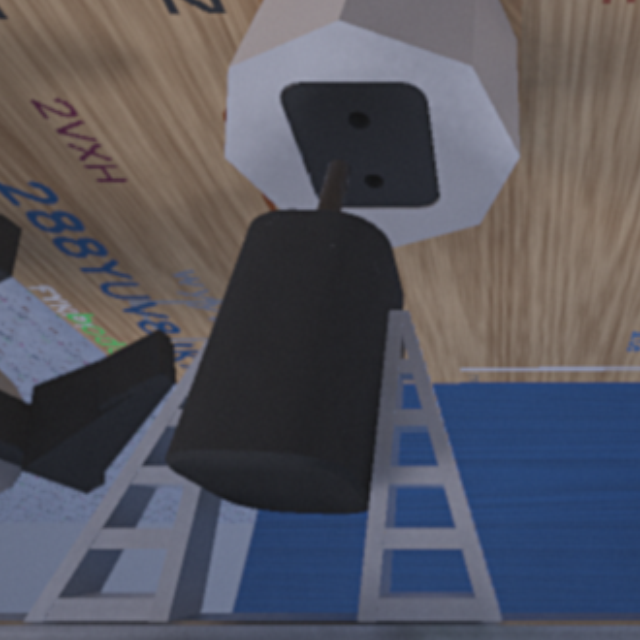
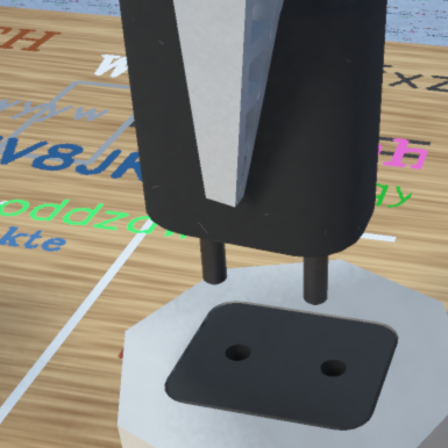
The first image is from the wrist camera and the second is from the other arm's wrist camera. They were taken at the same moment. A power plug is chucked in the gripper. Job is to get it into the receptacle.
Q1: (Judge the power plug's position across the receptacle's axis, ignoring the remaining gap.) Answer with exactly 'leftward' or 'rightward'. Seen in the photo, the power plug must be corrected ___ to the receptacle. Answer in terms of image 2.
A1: rightward
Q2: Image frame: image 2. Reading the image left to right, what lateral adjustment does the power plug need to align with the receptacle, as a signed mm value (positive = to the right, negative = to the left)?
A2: +2.8 mm
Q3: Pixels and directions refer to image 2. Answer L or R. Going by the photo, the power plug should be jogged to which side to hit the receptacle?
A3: R
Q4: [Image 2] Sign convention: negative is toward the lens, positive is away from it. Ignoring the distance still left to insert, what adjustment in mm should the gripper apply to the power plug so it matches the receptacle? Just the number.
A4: -0.6
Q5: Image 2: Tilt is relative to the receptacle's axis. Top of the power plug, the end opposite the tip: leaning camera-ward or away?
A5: Camera-ward
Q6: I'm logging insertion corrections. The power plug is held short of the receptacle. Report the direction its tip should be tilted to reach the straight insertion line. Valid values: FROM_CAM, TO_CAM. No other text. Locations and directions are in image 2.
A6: TO_CAM
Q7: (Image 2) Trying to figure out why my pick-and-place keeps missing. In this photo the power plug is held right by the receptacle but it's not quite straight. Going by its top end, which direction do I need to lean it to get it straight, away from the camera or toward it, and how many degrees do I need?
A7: Away from the camera, 2°
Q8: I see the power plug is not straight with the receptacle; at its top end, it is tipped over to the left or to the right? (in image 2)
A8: It is tipped to the right.
